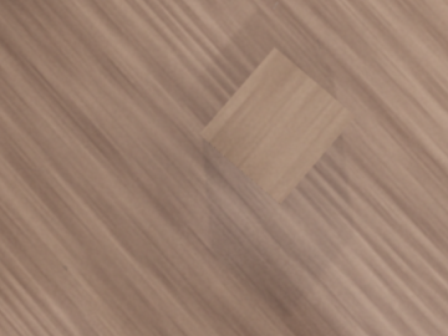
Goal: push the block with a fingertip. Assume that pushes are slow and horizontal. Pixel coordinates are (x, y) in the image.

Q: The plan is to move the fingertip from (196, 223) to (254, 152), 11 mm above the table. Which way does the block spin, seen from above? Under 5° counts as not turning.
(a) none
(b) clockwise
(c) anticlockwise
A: a
